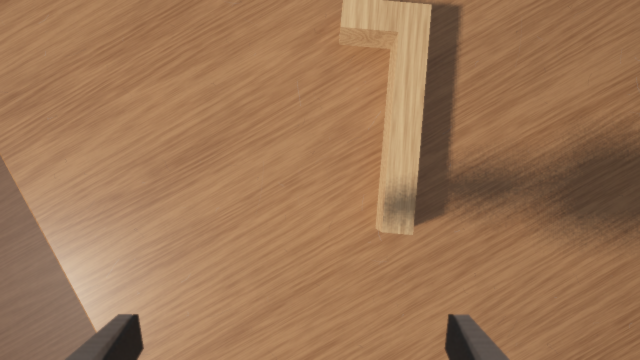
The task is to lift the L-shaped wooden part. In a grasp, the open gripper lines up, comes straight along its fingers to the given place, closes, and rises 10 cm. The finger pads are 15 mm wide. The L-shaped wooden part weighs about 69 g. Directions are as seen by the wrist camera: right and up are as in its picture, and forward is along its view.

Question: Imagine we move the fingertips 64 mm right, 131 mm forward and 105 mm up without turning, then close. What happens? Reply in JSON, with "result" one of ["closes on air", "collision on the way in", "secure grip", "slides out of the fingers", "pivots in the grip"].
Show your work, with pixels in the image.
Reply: Open fingertips: [320, 104] and [484, 103]
Their height above the table: 18 mm
Way in: clear.
The fingers overlap it by 17 mm from their tips.
Width at the pads: 20 mm
Once gripped, the pads press on it head-on.
Weight: about 69 g
Center of mass: [395, 101]
The pads can hold that.
Answer: {"result": "secure grip"}

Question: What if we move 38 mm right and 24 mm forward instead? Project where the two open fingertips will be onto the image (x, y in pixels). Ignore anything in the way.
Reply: [256, 310] and [519, 310]

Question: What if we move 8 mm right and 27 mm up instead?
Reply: [165, 256] and [469, 256]

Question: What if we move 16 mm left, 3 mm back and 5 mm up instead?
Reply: [92, 318] and [402, 319]

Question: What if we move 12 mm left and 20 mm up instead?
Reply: [107, 276] and [411, 276]

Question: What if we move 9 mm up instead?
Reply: [141, 304] and [446, 304]
